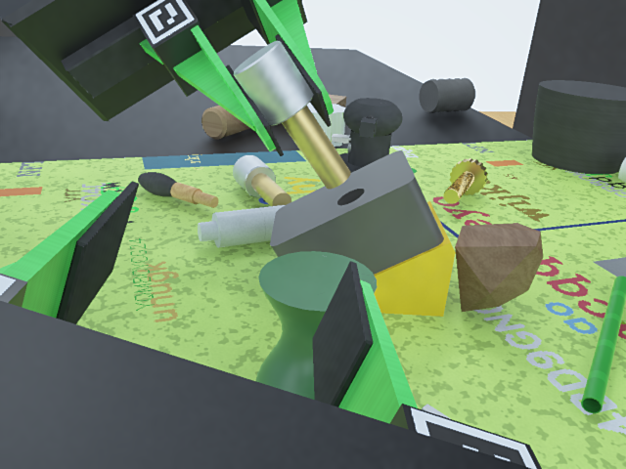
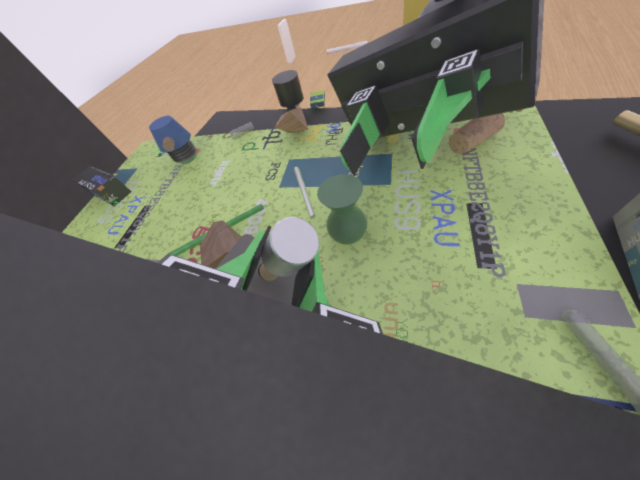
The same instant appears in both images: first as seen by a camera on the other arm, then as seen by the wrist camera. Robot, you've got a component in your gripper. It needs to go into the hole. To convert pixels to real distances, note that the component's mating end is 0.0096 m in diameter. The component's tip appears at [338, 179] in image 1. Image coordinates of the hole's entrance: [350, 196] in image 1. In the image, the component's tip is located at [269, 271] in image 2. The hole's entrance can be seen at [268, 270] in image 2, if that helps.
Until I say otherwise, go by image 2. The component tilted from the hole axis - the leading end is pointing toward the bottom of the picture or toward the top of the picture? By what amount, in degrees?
1.1° down
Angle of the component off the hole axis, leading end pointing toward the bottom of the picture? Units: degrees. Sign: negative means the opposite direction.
1.1
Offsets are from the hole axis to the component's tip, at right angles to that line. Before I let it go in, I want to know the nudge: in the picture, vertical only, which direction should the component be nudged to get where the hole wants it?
Up
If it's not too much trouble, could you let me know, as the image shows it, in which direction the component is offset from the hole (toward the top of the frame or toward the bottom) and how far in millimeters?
Toward the bottom of the frame, 1.6 mm
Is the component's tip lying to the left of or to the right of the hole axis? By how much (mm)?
0.4 mm right
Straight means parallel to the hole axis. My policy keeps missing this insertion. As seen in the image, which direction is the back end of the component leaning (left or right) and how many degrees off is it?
Right, 6.2 degrees
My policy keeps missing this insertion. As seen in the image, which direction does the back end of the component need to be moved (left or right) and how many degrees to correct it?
Left, 6.2 degrees
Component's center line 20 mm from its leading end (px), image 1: [305, 130]
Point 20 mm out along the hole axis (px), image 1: [323, 144]
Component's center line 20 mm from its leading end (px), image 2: [278, 260]
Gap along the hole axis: 6.9 mm
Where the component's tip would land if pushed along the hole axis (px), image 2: [268, 273]
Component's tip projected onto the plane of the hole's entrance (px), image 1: [347, 196]
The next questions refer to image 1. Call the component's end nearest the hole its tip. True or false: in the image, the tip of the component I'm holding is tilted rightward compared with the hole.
True
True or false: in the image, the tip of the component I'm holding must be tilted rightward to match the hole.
False
